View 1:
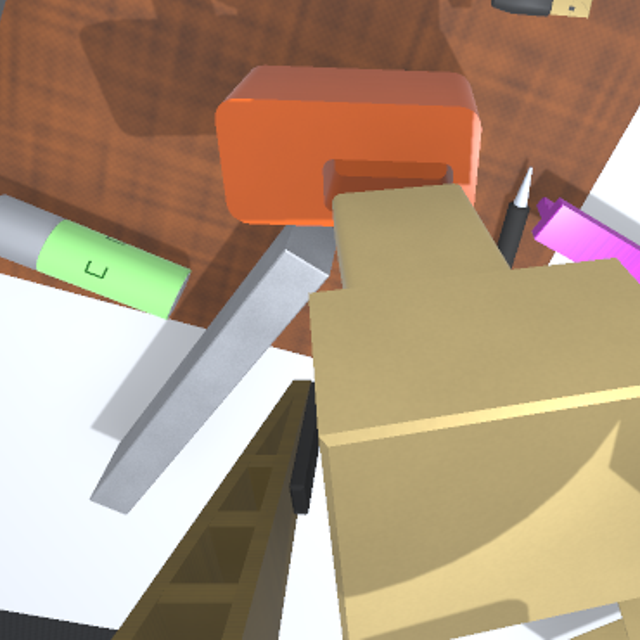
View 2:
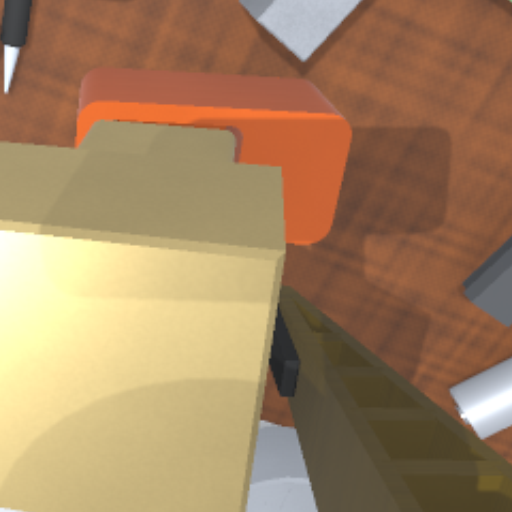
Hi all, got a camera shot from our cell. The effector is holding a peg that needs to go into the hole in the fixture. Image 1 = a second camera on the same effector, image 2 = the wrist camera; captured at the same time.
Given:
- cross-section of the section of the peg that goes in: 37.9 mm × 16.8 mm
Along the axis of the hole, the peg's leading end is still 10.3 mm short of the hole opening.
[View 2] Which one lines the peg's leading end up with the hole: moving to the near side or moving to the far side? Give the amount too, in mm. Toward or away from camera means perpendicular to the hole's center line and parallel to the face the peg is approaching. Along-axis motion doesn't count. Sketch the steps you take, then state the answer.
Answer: View 2: tip at (161, 155), hole at (170, 153)
View 1: tip at (399, 214), hole at (387, 188)
Let g be the gap along the axis, d the offset away from view 2's camera, and s the offset to the right in view 2
s ≈ -2.6 mm
In view 2 it looks -0.1 mm out along the axis: 0.37 g + 0.93 d + 0.02 s = -0.1
In view 1 it looks 7.3 mm out along the axis: 0.44 g - 0.84 d + 0.31 s = 7.3
Solving: g = 10.4 mm, d = -4.2 mm
=> far side, 4.2 mm
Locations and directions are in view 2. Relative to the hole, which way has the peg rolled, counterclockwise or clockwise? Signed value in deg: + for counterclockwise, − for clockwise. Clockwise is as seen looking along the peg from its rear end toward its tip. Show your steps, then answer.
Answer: Across its tip, its midline runs from (91, 148) to (233, 161)
Matched to the hole, that would run from (91, 146) to (233, 164)
So it's rolled about 2° counterclockwise
=> +2
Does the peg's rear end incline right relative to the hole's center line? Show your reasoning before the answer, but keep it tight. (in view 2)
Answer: Tip at (161, 155)
50 mm back along its center line: (130, 240)
If it were straight, that would be at (178, 244)
The difference has a component of 46.2 px left
At about 4.91 px/mm, that's 46.2 / 4.91 = 9.4 mm
Its rear end leans asin(9.4 / 50) = 11° that way, so its tip points right
=> no
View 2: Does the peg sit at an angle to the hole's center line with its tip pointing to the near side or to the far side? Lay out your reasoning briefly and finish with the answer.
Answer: Tip at (161, 155)
50 mm back along its center line: (130, 240)
If it were straight, that would be at (178, 244)
The difference has a component of 11.4 px to the near side
At about 4.32 px/mm, that's 11.4 / 4.32 = 2.6 mm
Its rear end leans asin(2.6 / 50) = 3° that way, so its tip points to the far side
=> far side
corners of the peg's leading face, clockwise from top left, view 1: (331, 194), (463, 182), (461, 232), (335, 245)
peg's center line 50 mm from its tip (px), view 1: (438, 323)
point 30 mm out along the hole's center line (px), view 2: (180, 198)
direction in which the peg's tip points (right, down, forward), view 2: [0.19, -0.44, 0.87]
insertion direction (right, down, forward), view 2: [0.00, -0.46, 0.89]
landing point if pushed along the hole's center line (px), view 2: (158, 141)
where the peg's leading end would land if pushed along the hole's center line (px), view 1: (399, 198)
